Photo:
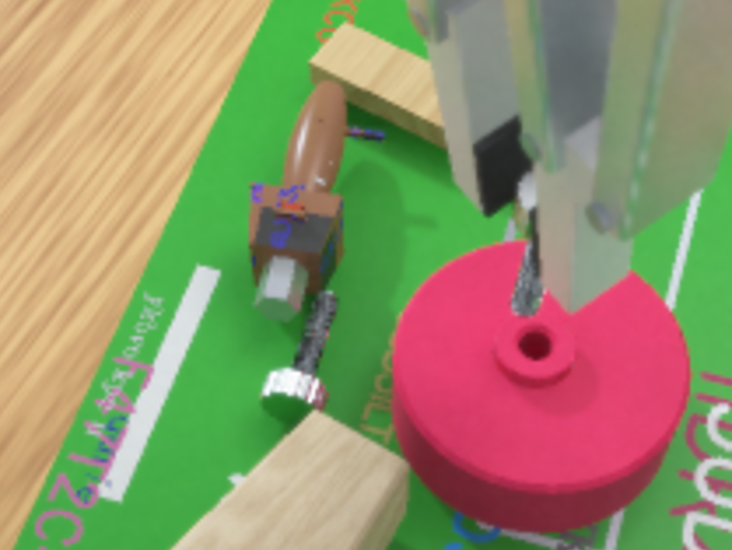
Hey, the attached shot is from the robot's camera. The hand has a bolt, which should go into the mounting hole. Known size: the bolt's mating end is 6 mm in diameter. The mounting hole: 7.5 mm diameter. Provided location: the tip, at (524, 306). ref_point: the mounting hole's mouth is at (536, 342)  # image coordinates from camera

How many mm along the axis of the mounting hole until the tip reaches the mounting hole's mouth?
21 mm
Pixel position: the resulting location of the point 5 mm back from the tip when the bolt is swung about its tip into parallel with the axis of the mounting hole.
(527, 291)
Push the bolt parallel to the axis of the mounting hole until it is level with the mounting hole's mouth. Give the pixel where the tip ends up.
(513, 364)
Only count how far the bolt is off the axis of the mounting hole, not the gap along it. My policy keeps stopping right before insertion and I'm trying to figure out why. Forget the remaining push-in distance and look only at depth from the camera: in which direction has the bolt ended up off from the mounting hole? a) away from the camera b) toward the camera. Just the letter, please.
b
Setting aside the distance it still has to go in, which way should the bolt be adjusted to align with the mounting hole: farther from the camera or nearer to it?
Farther
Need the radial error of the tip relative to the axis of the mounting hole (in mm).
8 mm
